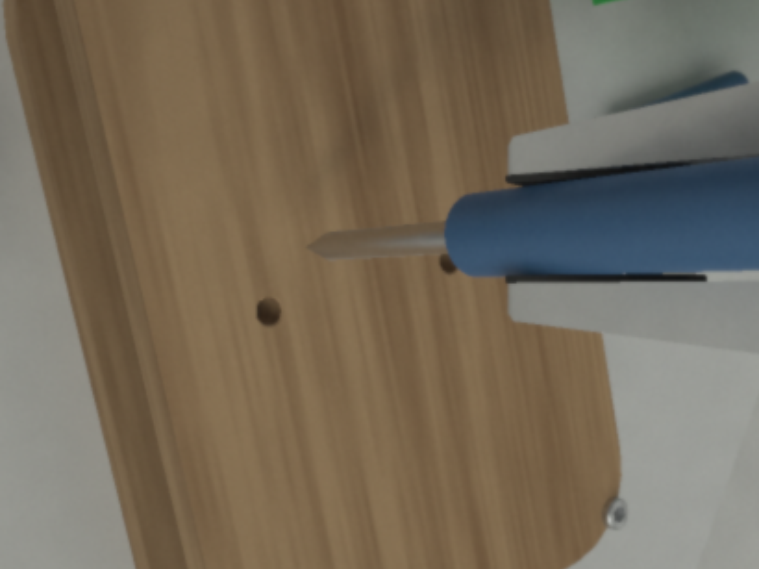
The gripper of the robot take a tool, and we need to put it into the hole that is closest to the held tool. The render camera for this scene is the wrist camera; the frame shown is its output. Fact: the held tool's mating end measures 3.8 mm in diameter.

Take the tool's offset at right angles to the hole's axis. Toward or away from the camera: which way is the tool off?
Toward the camera

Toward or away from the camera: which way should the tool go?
Away from the camera

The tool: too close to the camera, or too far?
Too close

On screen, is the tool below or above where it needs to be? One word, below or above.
above
